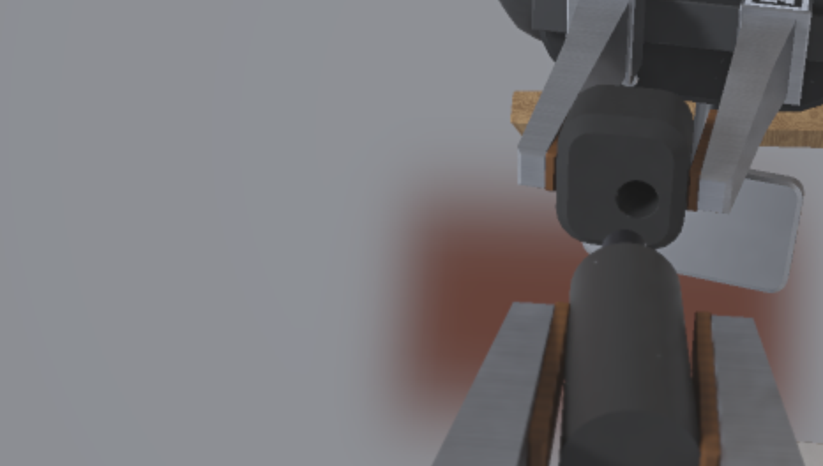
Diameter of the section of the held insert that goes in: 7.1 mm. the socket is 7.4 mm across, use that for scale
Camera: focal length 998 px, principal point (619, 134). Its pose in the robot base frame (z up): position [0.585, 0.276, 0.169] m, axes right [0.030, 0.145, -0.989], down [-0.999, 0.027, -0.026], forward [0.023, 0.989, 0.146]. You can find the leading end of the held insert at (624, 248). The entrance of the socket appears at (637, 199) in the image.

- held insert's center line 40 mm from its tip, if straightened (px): (582, 420)
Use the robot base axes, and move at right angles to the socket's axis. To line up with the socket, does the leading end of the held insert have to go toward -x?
yes
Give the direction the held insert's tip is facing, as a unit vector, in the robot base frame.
[0.41, 0.90, 0.15]
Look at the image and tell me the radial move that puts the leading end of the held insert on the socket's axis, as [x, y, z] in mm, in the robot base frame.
[-1.5, 0.7, 0.1]
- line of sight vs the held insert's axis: 30 deg
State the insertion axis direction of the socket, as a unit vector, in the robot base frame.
[0.44, 0.90, 0.01]
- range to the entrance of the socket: 17.4 cm
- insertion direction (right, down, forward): [0.13, -0.41, 0.90]
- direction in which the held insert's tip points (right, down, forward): [-0.01, -0.39, 0.92]
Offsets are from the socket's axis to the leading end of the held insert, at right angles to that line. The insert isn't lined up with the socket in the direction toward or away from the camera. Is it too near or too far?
Too near
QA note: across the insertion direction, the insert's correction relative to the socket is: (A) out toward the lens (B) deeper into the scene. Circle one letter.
B
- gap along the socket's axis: 19.3 mm
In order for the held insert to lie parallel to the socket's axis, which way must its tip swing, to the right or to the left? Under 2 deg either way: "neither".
right
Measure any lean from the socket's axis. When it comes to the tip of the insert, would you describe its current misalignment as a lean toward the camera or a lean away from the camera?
Away
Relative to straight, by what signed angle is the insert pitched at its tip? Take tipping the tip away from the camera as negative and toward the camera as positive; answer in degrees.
-3°
